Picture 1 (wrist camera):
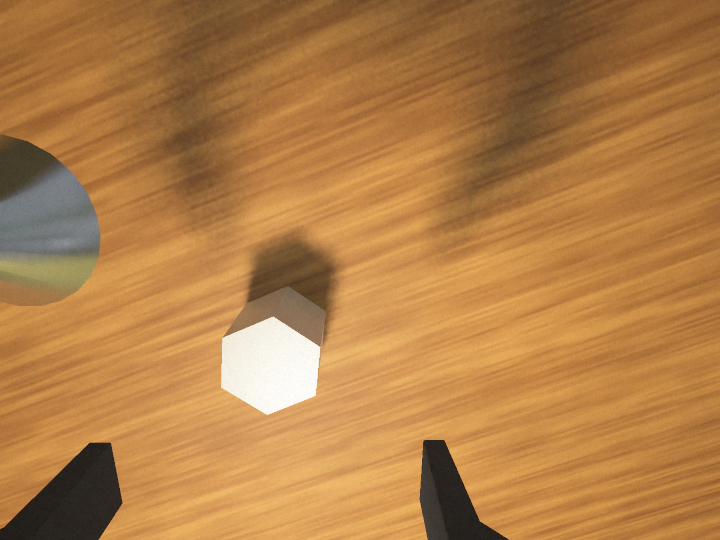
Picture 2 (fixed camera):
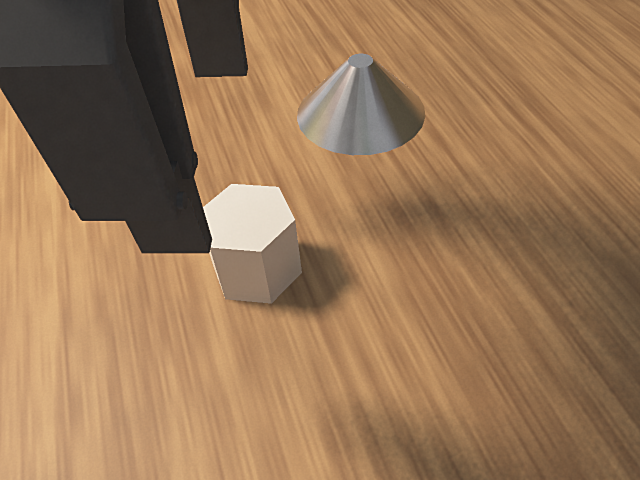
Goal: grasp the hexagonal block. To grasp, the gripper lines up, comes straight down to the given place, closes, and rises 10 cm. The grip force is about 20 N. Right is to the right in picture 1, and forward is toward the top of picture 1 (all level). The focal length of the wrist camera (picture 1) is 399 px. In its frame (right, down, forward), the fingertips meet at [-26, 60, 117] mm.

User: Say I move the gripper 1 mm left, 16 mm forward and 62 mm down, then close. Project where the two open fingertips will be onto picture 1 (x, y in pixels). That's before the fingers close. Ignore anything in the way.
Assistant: [189, 333] and [395, 333]

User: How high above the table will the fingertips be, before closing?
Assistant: 23 mm

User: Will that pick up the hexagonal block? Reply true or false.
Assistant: true

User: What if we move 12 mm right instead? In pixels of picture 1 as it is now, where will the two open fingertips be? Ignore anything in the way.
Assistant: [158, 473] and [461, 470]

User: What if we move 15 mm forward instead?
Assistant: [108, 431] and [423, 429]

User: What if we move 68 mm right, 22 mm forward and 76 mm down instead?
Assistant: [349, 306] and [539, 306]

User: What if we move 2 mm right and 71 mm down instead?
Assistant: [206, 356] and [399, 356]
